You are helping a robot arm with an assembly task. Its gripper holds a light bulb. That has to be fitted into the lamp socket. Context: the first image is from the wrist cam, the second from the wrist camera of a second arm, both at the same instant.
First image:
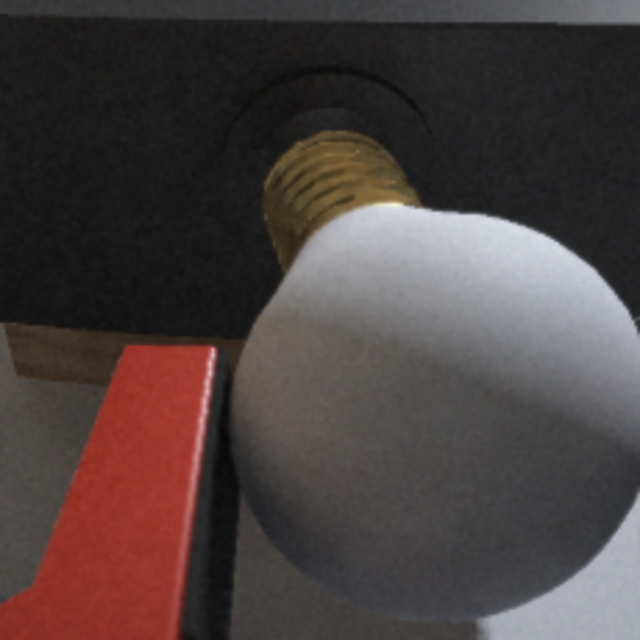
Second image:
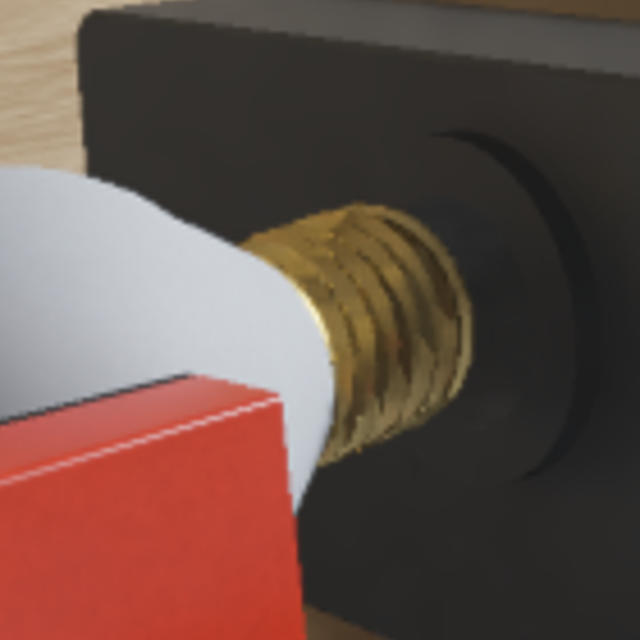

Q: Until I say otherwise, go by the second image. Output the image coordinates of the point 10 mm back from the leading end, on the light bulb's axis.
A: (301, 345)
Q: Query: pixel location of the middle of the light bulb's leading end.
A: (387, 313)
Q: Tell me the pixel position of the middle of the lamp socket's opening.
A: (454, 313)
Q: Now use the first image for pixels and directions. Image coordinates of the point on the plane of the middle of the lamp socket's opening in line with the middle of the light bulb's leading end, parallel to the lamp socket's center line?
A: (329, 162)
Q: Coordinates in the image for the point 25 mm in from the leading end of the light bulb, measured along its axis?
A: (395, 323)
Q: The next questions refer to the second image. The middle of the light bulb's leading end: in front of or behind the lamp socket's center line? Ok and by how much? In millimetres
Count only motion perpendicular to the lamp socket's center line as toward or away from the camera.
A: 0.3 mm in front
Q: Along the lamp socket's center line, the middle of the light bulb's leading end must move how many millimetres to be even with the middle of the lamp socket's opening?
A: 6.3 mm
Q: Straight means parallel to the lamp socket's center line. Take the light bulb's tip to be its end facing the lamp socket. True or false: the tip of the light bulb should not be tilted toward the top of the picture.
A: True
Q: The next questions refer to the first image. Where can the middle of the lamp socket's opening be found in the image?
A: (329, 170)
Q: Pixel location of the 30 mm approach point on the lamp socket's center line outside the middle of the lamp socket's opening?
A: (333, 327)
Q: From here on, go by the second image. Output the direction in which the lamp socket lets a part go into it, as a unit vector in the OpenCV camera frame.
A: [0.77, -0.21, 0.60]
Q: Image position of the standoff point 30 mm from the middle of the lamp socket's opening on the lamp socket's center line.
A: (115, 396)
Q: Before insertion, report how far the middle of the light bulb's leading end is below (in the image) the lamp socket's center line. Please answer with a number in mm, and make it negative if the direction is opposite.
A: -1.1
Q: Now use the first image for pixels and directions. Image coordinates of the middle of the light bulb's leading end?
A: (329, 189)
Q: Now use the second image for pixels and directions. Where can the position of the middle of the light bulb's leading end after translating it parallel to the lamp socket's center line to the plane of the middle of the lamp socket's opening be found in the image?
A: (453, 297)
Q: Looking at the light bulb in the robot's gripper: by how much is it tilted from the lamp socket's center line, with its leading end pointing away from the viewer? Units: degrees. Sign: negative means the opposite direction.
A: 13
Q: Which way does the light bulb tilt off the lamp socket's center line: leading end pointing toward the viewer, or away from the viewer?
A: away
